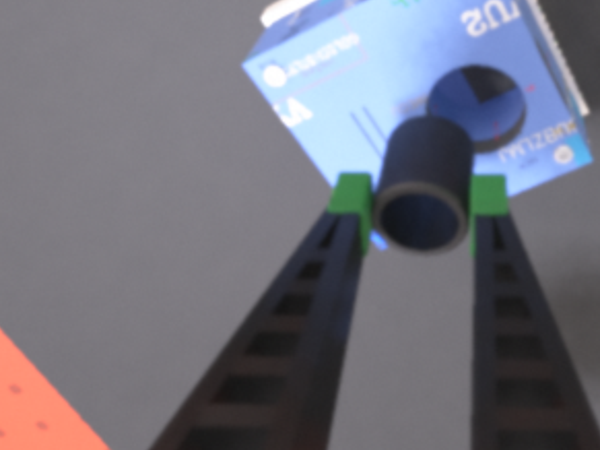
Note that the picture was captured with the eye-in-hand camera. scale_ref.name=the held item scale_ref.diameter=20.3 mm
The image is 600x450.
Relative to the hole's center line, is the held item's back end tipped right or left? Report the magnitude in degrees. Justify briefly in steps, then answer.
Leading end at (430, 152)
20 mm back along its center line: (421, 211)
If it were straight, that would be at (424, 202)
The difference has a component of 3.3 px left
At about 4.93 px/mm, that's 3.3 / 4.93 = 0.7 mm
Its back end leans asin(0.7 / 20) = 2° that way, so its leading end points right
So: left, 2°
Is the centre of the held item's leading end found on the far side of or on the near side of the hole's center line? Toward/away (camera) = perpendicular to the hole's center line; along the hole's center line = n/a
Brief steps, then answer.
Leading end at (430, 152), hole at (476, 111)
Gap along the axis ≈ 11.5 mm
Pushed straight in, it lands at (433, 127)
Its miss has a component of 18.9 px to the far side
Scale that way ≈ 3.73 px/mm
Offset = 18.9 / 3.73 = 5.1 mm
So: far side
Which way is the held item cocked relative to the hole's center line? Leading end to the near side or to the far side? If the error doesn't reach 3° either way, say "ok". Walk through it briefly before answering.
If it were straight, the held item would be seen about 31° from end-on
It's seen about 38° from end-on
Its back end leans 38 - 31 = 7° to the far side, so its leading end points to the near side
So: near side
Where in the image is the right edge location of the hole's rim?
(526, 115)
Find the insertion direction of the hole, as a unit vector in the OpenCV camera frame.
[0.00, -0.55, 0.83]
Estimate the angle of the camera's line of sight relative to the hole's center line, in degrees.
28°
